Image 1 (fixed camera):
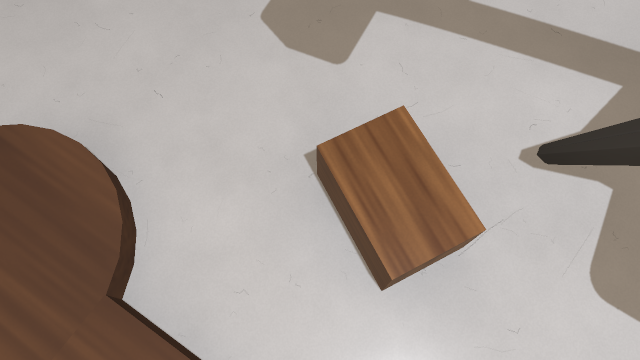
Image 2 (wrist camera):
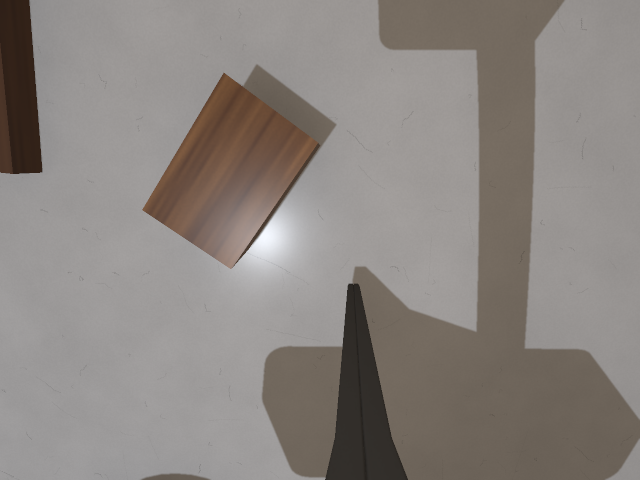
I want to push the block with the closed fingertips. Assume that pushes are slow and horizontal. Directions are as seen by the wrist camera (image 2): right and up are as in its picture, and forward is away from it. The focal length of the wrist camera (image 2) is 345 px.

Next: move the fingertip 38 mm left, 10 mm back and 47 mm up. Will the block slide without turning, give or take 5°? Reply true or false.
false

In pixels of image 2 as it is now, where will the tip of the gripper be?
(255, 166)

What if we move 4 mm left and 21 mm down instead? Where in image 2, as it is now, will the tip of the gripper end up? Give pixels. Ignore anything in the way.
(344, 339)

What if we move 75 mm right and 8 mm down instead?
(536, 308)
